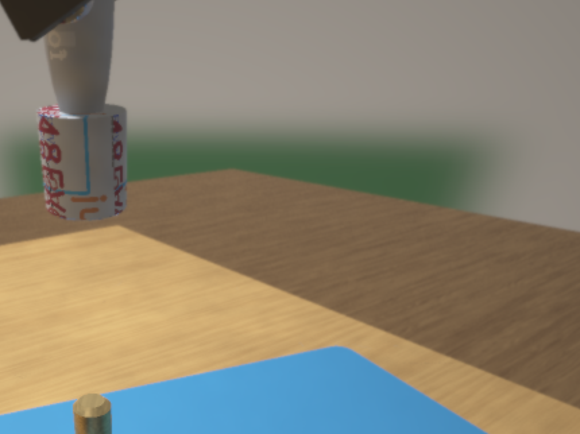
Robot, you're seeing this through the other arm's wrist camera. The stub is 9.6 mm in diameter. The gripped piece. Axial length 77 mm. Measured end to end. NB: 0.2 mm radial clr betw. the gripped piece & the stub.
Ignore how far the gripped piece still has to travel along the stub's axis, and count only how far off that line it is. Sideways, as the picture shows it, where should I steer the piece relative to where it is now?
Further left
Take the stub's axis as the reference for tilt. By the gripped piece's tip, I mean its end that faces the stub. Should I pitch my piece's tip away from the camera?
No.
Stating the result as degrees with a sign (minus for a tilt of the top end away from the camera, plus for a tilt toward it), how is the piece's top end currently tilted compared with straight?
+6°
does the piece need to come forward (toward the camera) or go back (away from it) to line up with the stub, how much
back, 1.7 mm
